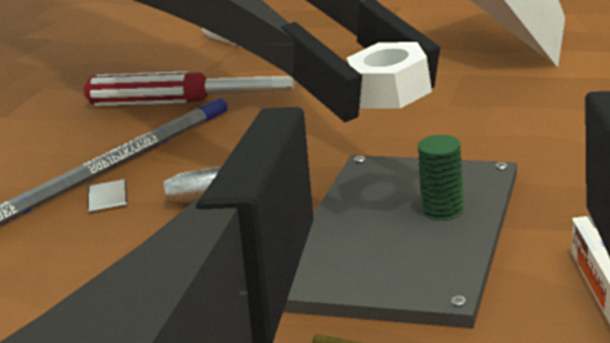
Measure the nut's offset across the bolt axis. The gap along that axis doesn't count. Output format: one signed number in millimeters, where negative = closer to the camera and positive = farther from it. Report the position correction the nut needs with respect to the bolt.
-7.0
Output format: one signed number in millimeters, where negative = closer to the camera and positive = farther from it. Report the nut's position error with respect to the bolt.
7.0
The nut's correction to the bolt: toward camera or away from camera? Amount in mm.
Toward camera, 7.0 mm.
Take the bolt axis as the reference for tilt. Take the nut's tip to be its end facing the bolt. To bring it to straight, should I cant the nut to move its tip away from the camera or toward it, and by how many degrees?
Tip toward the camera, 2°
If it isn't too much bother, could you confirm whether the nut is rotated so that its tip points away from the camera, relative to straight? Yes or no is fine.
Yes
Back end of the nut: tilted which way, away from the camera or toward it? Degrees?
Toward the camera, 2°
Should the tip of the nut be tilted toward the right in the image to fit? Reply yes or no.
no
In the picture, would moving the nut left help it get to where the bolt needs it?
No
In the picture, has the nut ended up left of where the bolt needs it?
Yes
